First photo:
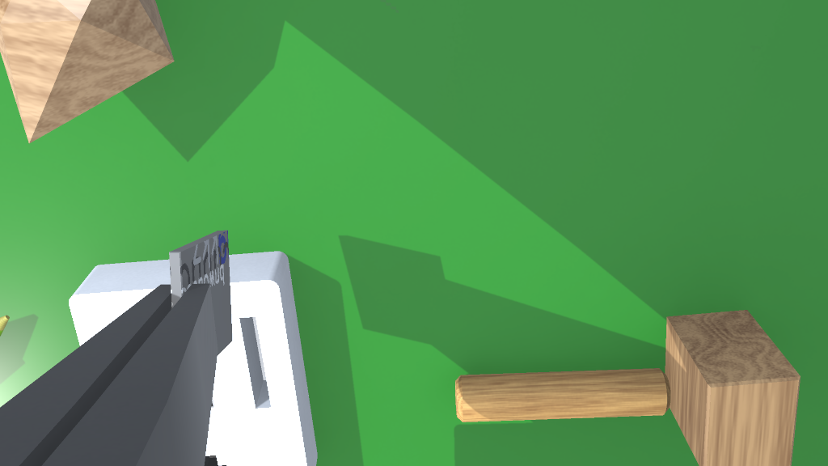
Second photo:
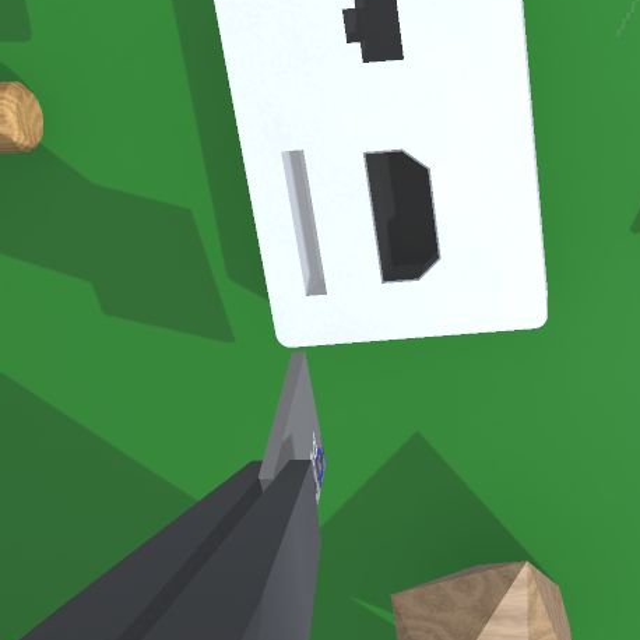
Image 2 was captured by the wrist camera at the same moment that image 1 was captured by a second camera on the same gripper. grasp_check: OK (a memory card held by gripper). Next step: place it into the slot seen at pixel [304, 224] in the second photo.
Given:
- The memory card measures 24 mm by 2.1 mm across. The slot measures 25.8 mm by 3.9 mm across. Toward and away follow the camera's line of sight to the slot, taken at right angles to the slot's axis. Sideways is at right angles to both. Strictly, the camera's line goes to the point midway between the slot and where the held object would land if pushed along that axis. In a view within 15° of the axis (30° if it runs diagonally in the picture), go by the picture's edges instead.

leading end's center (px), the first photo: (225, 285)
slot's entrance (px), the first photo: (255, 363)
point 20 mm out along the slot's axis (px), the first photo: (241, 411)
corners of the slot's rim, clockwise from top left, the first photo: (239, 318), (255, 316), (271, 407), (255, 408)
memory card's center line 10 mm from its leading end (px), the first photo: (212, 295)
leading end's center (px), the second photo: (310, 408)
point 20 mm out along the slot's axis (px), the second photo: (276, 249)
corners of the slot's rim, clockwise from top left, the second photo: (281, 151), (303, 149), (327, 294), (305, 296)
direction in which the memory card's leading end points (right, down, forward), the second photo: [-0.06, -0.59, 0.80]
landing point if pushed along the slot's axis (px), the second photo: (328, 378)
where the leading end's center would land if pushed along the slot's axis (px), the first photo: (238, 256)
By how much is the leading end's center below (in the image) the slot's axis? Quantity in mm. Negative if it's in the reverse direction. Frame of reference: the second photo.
29
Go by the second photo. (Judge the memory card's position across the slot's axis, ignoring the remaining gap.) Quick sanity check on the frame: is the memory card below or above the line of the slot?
Below
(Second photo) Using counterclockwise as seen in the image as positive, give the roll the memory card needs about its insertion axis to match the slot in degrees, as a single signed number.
3
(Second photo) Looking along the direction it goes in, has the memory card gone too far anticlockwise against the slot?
No
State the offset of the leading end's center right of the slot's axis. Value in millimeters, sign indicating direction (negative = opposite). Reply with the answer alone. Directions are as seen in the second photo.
2
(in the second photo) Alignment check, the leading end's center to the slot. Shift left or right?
left
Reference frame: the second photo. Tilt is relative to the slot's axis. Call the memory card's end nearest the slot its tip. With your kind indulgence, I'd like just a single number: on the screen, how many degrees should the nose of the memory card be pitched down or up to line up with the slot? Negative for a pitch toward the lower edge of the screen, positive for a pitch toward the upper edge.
-16°
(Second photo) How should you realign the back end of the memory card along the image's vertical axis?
Tilt it up
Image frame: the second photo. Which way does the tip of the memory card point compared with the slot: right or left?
Left
